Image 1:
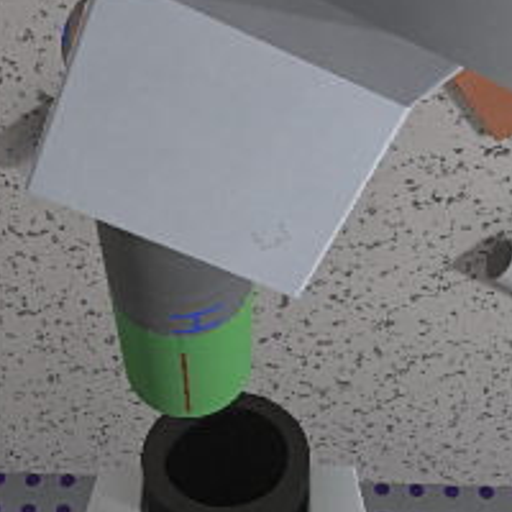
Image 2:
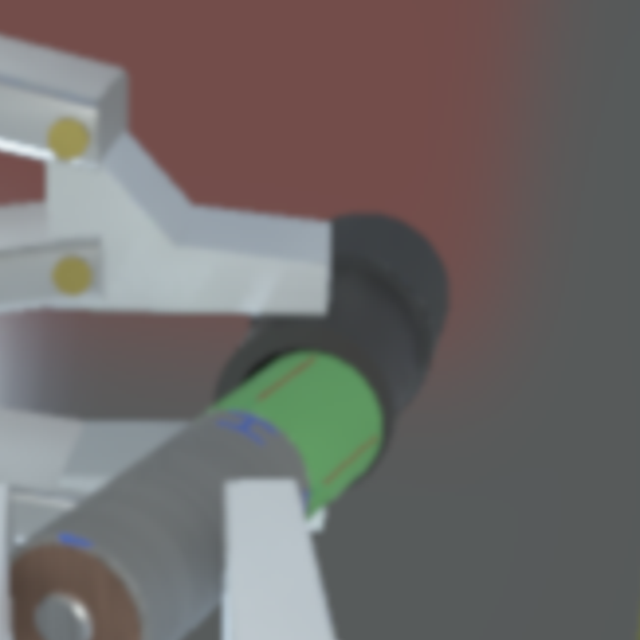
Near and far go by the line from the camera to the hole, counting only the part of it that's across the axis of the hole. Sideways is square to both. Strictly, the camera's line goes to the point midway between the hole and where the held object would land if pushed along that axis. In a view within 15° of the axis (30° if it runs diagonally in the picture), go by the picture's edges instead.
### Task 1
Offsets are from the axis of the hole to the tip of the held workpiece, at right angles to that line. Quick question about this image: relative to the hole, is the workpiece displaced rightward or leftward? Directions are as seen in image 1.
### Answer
It's displaced leftward.
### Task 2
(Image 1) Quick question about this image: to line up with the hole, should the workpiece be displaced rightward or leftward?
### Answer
It should be displaced rightward.
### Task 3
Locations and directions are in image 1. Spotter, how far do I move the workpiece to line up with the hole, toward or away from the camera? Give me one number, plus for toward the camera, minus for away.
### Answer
+4.0 mm
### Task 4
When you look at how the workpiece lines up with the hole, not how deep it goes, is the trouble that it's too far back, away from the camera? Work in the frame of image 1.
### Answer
Yes
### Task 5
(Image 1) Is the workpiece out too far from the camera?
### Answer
Yes
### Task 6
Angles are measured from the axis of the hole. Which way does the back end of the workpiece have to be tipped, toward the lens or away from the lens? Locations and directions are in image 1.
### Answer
Away from the lens
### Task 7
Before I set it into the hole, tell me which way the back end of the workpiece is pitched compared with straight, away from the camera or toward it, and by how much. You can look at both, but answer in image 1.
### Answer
Toward the camera by 14°
